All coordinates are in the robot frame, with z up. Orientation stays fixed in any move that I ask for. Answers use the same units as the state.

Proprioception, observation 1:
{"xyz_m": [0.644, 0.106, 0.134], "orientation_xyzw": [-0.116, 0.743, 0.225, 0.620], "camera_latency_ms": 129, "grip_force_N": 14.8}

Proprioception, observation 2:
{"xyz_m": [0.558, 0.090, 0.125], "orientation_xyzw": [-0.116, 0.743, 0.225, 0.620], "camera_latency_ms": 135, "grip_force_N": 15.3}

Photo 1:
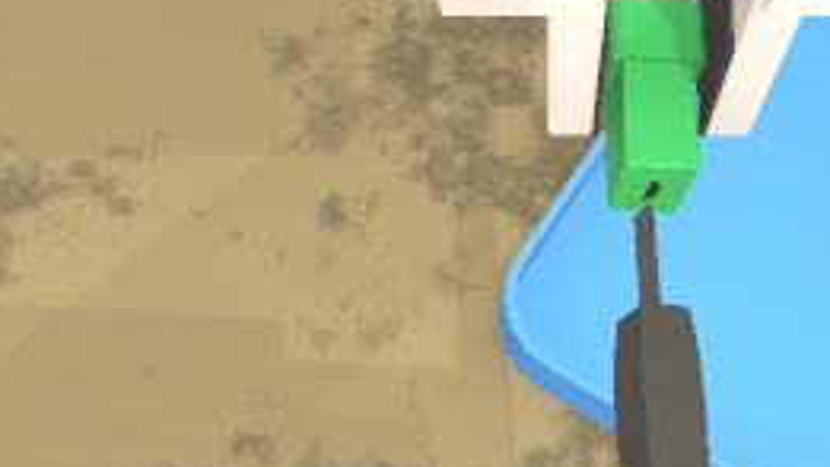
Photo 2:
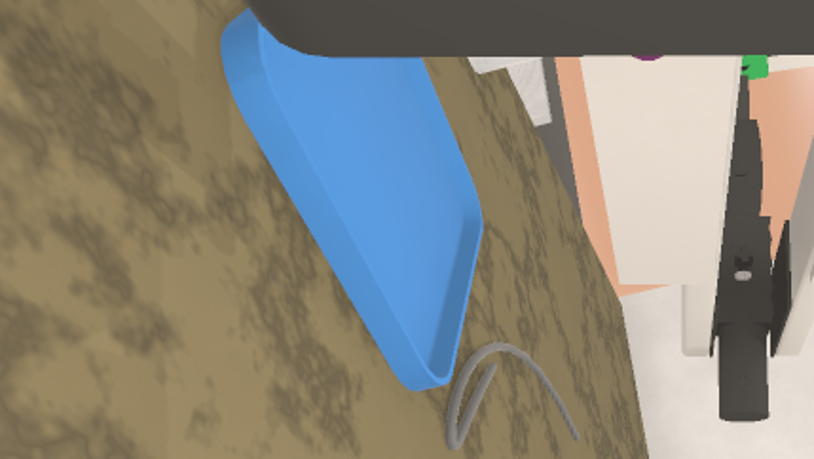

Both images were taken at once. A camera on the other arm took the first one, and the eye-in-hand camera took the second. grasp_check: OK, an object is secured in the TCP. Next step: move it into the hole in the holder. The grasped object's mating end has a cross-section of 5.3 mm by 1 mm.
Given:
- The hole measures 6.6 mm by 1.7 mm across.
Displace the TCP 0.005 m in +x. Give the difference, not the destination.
[0.005, 0.000, 0.000]
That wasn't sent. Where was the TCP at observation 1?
[0.644, 0.106, 0.134]
